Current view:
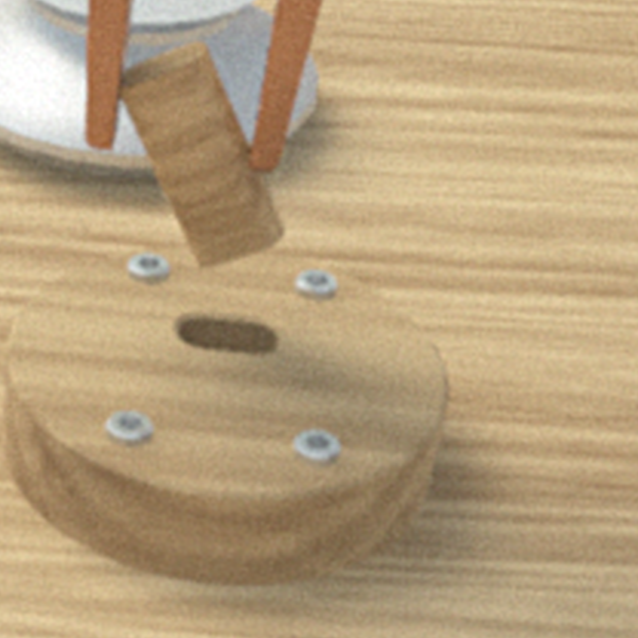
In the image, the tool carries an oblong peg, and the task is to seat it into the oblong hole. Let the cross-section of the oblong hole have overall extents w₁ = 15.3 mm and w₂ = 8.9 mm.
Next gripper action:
Swing the oblong peg's back end 28.6° right, pivoting on its lower end. Roll it 2.6° counterclockwise, as seen from its back end. Shift the oblong peg 2 mm closer to the camera. Then guide it straight in.
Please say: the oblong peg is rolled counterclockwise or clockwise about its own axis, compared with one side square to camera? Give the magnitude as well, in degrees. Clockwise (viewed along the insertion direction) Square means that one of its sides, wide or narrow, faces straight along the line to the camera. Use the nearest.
15.6° clockwise
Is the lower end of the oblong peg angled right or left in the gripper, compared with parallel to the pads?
Right
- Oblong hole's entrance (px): (229, 332)
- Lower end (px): (241, 246)
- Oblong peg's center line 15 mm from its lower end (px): (201, 158)
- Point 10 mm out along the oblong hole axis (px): (237, 273)
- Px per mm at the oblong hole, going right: 6.8
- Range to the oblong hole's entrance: 28.8 cm
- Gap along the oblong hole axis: 13 mm
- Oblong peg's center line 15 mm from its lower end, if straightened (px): (254, 152)
